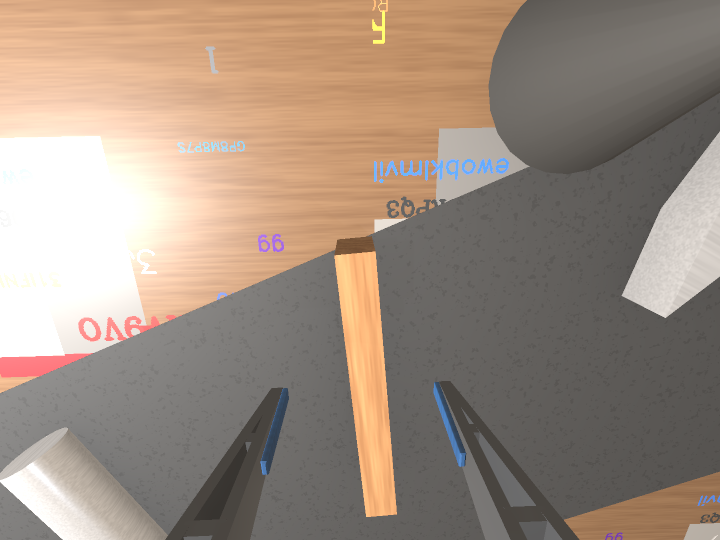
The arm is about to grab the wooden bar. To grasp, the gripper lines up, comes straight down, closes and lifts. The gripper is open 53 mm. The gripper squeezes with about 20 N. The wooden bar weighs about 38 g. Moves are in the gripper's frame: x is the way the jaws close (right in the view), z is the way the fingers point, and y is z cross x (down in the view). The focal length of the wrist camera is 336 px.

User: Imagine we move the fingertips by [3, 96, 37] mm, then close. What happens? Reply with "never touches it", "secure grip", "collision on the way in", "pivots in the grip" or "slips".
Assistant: secure grip

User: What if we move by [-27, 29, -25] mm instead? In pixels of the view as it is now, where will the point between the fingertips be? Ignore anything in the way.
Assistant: [282, 520]

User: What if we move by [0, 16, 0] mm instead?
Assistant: [362, 425]

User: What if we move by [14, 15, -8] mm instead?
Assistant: [402, 439]

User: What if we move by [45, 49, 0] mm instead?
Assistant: [474, 484]

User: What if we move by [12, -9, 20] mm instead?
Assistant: [389, 338]
